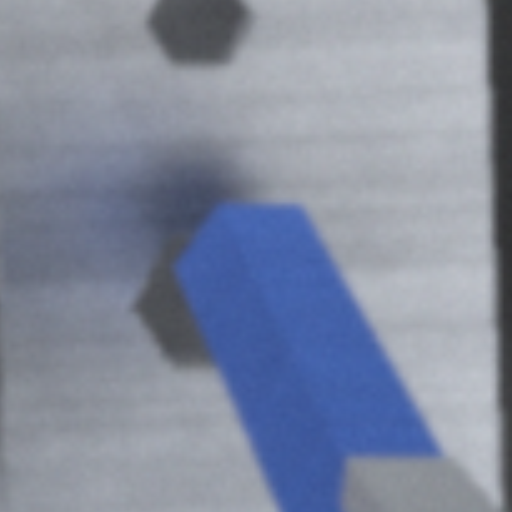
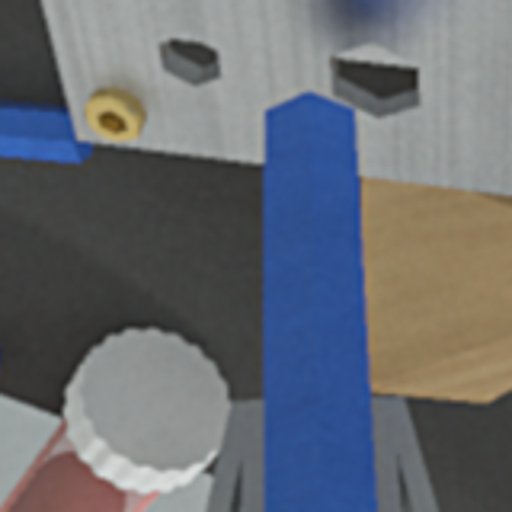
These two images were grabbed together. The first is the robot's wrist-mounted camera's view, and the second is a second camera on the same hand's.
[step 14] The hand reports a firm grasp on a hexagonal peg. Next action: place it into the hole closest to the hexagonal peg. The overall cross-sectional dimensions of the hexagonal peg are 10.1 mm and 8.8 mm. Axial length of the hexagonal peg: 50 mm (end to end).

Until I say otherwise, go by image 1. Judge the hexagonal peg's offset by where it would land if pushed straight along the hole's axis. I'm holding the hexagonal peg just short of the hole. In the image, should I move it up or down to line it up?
down
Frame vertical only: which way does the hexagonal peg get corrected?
Toward the bottom
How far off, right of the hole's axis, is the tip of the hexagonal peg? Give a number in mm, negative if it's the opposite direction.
1
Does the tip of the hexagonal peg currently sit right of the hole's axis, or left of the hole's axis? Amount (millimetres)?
Right, 1 mm
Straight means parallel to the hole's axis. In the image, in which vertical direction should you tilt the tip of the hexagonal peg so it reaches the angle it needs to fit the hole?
Down
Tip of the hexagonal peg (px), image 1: (255, 266)
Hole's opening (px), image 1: (211, 304)
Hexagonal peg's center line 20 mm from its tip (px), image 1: (340, 436)
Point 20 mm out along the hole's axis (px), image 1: (281, 389)
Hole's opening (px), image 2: (374, 82)
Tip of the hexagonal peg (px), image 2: (309, 129)
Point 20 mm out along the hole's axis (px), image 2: (331, 229)
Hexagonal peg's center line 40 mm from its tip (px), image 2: (319, 474)
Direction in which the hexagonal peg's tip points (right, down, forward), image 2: [-0.06, -0.77, 0.63]
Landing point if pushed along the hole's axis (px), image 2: (329, 69)
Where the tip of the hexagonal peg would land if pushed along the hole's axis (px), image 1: (226, 236)
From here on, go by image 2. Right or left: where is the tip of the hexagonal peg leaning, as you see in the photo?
left
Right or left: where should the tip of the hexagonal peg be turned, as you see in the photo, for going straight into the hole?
right
